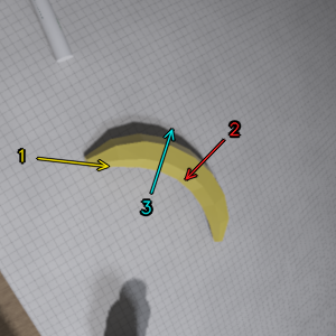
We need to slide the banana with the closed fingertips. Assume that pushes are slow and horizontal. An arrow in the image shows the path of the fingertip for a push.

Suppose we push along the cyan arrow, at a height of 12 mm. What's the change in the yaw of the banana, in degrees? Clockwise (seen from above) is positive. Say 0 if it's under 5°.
34

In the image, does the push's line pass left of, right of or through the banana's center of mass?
Left of it

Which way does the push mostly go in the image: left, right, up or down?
up

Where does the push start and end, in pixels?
From (151, 192) to (171, 130)
